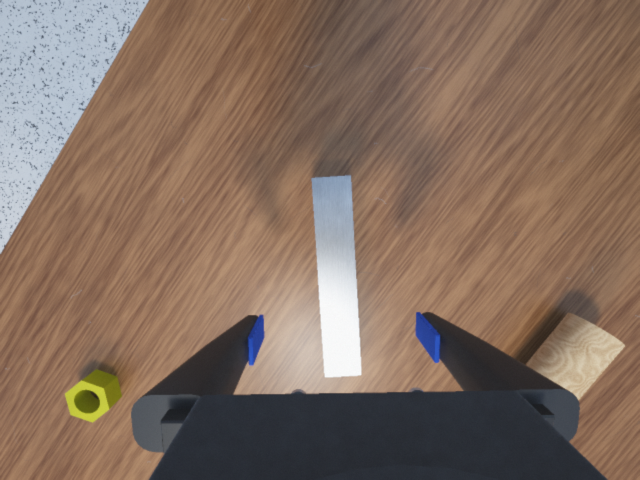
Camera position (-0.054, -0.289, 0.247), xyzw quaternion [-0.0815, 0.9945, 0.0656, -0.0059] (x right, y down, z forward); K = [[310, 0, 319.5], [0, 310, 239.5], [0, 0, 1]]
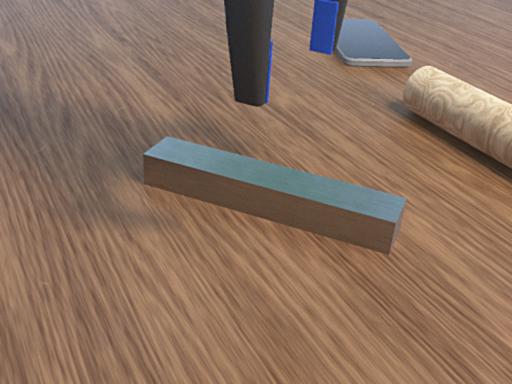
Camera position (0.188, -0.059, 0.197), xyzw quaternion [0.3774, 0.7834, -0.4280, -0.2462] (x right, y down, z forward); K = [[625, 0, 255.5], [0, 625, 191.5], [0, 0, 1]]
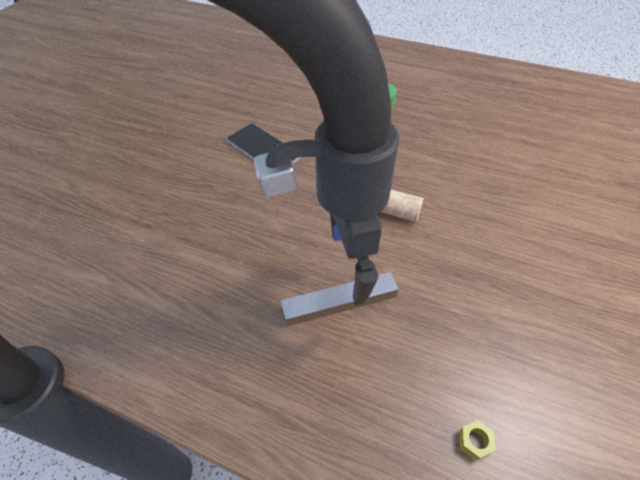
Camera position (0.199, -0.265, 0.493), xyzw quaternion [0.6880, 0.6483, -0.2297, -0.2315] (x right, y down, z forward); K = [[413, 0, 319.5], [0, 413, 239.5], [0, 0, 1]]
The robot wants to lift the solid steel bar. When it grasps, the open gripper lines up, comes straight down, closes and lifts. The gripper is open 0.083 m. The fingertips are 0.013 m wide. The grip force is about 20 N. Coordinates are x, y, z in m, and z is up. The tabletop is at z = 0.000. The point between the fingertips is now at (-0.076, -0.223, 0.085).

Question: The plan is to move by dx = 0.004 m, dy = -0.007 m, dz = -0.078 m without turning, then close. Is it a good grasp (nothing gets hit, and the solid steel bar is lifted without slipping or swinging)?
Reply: Yes.

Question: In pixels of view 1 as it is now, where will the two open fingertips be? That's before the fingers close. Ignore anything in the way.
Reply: (277, 276) and (382, 275)

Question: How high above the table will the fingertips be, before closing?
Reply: 0.007 m
